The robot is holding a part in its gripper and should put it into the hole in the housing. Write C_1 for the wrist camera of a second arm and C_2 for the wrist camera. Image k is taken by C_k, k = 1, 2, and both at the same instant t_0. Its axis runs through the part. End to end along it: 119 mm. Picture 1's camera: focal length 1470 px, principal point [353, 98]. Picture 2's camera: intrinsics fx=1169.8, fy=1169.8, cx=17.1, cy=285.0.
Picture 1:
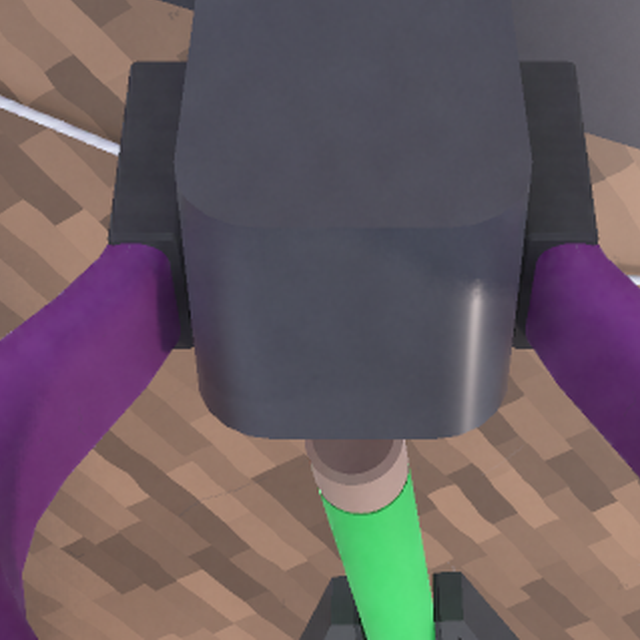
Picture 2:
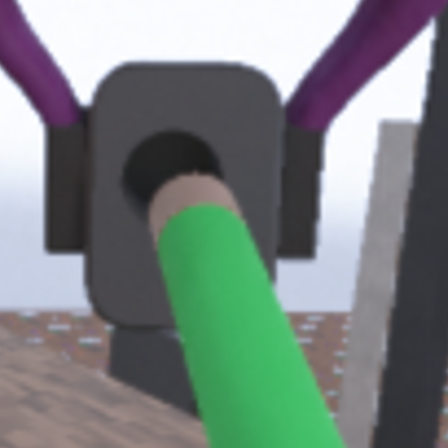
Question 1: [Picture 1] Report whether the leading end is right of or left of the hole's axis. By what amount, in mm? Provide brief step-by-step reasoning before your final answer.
Leading end at [353, 433], hole at [336, 298]
Gap along the axis ≈ 26.2 mm
Pushed straight in, it lands at [353, 288]
Its miss has a component of 17.0 px right
Scale that way ≈ 9.3 px/mm
Offset = 17.0 / 9.3 = 1.8 mm
=> 1.8 mm right
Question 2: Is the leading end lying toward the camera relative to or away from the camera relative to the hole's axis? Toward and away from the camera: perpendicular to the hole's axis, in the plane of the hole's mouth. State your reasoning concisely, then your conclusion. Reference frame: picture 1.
Leading end at [353, 433], hole at [336, 298]
Gap along the axis ≈ 26.2 mm
Pushed straight in, it lands at [353, 288]
Its miss has a component of 10.5 px away from the camera
Scale that way ≈ 7.06 px/mm
Offset = 10.5 / 7.06 = 1.5 mm
=> Away
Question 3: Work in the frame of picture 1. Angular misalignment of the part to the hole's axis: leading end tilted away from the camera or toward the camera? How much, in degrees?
14° toward
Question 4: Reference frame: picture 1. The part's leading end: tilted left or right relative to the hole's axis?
Left
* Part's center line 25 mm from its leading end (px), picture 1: [370, 503]
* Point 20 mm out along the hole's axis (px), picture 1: [337, 412]
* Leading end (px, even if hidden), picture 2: [191, 212]
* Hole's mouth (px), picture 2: [172, 180]
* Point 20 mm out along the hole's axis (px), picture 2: [177, 195]
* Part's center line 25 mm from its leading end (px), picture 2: [219, 290]
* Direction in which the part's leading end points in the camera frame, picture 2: [0.00, -0.44, 0.90]
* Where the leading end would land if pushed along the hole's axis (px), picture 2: [183, 190]
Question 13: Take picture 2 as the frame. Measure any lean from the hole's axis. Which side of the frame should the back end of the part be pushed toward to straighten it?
Left
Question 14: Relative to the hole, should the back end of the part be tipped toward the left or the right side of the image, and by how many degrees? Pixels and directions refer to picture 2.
Toward the left side, 5 degrees
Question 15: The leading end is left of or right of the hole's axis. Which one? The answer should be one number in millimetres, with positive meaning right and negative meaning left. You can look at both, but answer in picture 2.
+1.8
